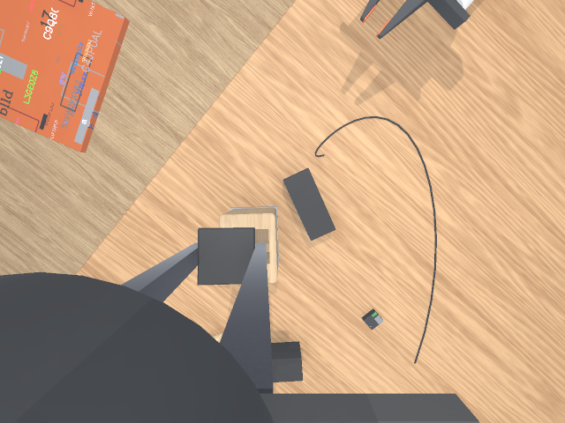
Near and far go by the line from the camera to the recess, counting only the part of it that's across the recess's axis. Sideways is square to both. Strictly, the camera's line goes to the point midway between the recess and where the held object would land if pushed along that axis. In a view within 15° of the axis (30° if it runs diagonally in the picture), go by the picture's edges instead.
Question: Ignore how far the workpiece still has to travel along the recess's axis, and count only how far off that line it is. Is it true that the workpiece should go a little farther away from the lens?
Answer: Yes
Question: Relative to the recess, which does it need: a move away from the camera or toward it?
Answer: away
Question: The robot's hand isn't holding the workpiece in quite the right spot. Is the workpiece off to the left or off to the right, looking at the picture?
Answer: It's off to the left.
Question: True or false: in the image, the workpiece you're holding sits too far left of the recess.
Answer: True
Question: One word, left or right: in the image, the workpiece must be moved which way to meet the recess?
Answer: right
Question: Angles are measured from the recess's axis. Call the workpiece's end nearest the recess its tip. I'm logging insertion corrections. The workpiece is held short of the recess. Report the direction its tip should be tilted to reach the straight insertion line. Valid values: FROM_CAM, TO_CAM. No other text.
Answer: TO_CAM
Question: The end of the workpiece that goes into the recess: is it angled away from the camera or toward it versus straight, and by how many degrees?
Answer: Away from the camera, 12°
